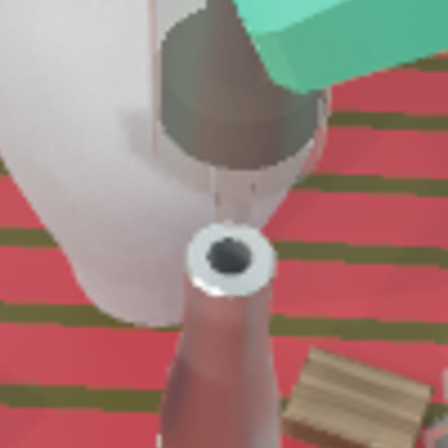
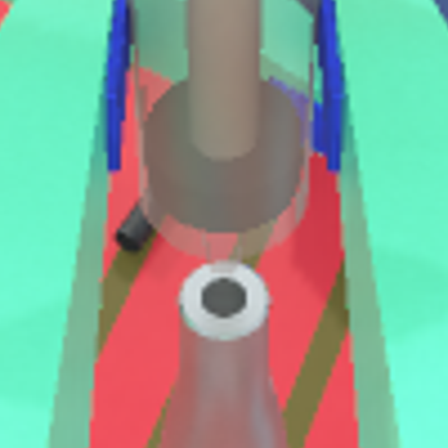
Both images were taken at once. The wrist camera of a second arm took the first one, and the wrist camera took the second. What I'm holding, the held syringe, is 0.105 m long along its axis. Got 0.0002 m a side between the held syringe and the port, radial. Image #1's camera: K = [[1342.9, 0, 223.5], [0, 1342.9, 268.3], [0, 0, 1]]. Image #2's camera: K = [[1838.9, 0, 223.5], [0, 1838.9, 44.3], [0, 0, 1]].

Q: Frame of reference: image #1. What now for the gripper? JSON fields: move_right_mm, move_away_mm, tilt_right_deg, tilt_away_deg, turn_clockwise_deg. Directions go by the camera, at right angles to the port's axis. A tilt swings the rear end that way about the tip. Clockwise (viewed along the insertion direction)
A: {"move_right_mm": 0.0, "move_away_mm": 0.0, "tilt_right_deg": 0, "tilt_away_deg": 0, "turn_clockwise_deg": 0}
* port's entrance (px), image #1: (229, 256)
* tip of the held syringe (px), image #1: (232, 214)
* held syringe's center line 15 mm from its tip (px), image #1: (239, 109)
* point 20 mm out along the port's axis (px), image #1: (238, 123)
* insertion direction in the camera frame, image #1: [-0.03, 0.59, 0.81]
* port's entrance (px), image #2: (224, 297)
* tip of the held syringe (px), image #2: (224, 260)
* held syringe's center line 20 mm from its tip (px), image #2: (224, 138)
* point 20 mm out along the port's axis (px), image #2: (224, 182)
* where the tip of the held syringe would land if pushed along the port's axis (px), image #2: (224, 297)
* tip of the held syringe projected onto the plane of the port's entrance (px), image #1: (229, 256)
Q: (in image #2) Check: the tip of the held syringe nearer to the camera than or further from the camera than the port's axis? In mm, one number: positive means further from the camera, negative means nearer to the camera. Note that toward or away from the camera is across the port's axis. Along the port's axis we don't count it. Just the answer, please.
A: 0
